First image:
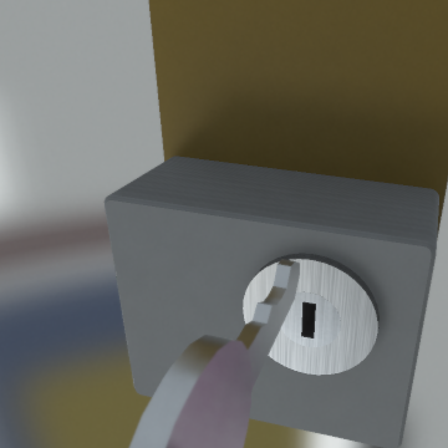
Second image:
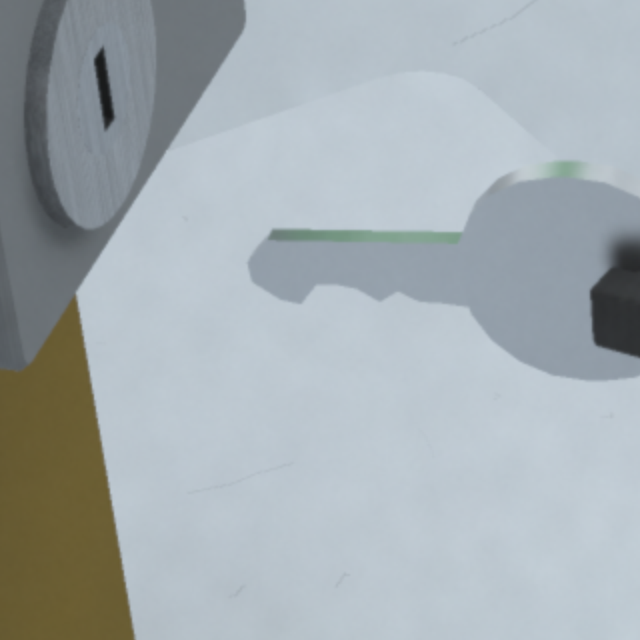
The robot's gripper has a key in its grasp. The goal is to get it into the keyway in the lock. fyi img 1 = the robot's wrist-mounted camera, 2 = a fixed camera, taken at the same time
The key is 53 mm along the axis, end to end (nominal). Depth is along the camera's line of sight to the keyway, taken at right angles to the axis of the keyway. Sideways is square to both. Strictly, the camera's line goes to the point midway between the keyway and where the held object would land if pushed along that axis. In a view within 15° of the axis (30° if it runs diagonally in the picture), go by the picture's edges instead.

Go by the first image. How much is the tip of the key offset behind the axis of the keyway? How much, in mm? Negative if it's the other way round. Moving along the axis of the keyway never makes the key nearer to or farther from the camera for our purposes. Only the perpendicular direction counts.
-20.9
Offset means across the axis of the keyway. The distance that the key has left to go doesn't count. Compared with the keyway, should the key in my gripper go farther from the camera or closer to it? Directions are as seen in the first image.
It should go farther from the camera.
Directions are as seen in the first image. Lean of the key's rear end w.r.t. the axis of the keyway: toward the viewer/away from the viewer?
away
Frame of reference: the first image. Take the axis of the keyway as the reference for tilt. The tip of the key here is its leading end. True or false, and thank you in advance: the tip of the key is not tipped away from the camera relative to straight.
True
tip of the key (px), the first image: (293, 268)
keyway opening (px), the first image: (308, 320)
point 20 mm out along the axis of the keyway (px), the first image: (282, 380)
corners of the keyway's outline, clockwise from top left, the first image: (302, 301), (316, 303), (314, 338), (301, 336)
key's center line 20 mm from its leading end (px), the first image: (253, 345)
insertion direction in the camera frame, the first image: [0.22, -0.45, 0.87]
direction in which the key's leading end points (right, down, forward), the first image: [0.24, -0.53, 0.81]
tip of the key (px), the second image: (252, 266)
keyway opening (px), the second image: (103, 89)
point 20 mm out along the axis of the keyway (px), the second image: (275, 107)
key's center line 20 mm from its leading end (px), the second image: (418, 269)
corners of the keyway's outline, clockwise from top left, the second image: (103, 44), (114, 118), (104, 132), (93, 59)
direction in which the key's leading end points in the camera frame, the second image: [-0.97, -0.02, 0.24]
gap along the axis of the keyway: 15.1 mm
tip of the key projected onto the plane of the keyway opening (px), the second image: (128, 251)
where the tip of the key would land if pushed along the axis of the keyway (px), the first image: (313, 232)
